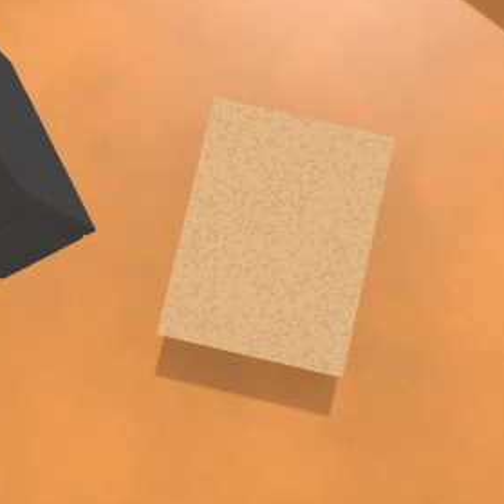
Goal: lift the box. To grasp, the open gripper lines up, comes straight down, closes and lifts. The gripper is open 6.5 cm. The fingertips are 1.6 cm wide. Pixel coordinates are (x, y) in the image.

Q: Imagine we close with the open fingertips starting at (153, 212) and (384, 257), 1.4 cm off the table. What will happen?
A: It's held firmly, and lifts cleanly.
